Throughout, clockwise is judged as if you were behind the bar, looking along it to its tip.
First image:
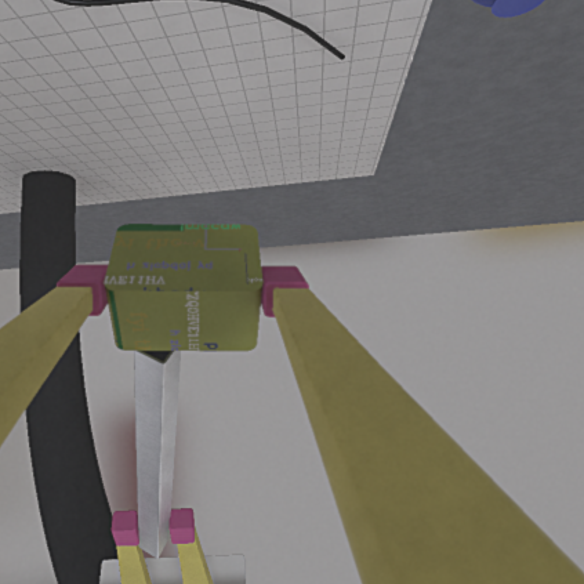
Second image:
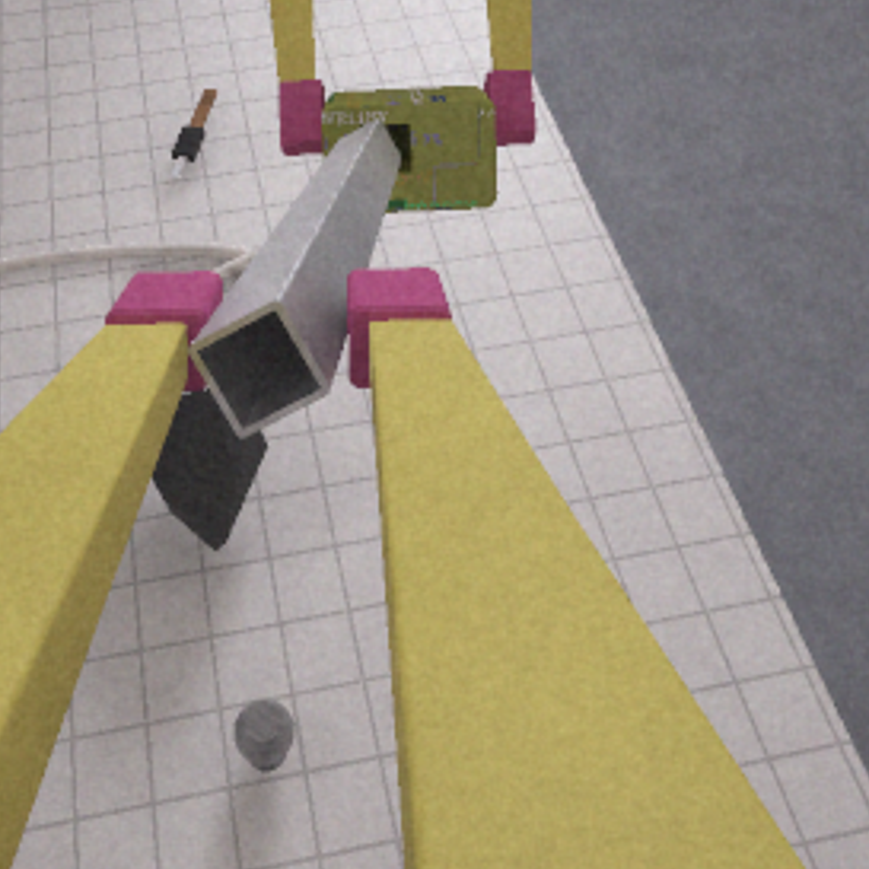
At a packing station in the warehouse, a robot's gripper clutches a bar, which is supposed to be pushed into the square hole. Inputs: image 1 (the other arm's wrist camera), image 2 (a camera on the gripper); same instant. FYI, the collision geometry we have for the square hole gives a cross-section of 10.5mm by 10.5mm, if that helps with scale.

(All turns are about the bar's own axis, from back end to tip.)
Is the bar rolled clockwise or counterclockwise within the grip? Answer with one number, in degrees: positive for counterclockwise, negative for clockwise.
29
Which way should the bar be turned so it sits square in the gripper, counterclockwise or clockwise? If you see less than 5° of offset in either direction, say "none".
clockwise
